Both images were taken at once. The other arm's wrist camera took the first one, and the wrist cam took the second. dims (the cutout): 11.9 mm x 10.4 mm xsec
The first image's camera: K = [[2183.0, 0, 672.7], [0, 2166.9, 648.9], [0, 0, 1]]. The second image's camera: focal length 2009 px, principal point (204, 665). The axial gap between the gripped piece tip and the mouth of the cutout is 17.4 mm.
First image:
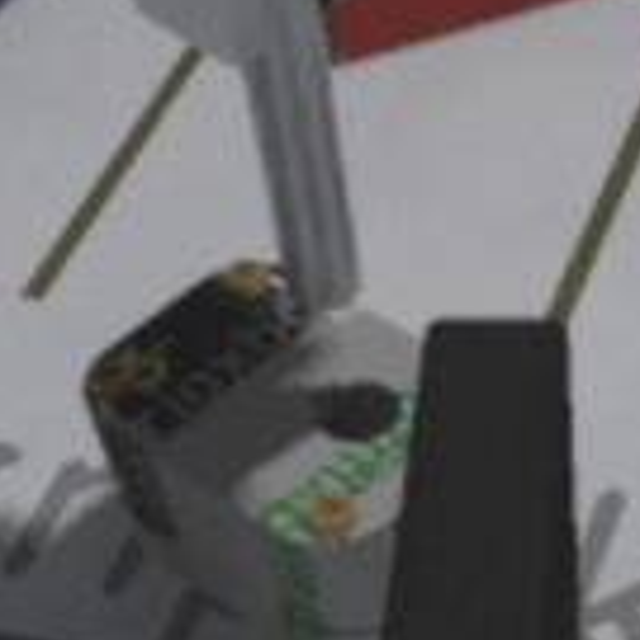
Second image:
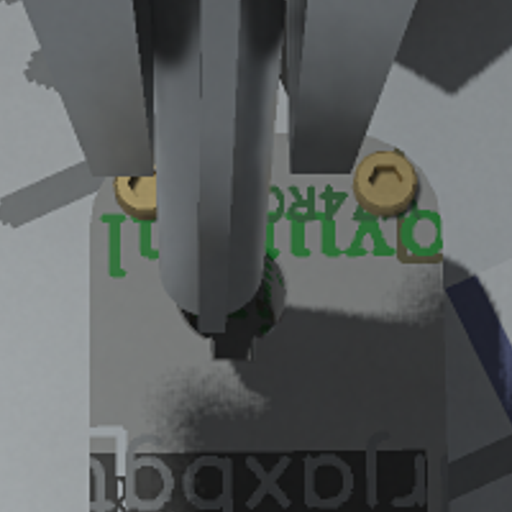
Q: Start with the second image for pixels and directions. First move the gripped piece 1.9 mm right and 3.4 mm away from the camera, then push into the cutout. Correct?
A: No. Tilt the gripped piece's upper end 5 deg toward the camera, pivoting on its bottom. Then make that move, and slide it straight in.
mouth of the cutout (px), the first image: (358, 410)
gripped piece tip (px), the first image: (324, 283)
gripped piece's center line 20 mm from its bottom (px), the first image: (300, 154)
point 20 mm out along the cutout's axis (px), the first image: (329, 286)
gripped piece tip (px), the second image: (211, 267)
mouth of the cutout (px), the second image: (232, 291)
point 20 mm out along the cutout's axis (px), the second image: (232, 219)
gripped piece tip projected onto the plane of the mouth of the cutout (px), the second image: (212, 326)
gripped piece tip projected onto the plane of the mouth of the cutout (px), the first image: (349, 390)
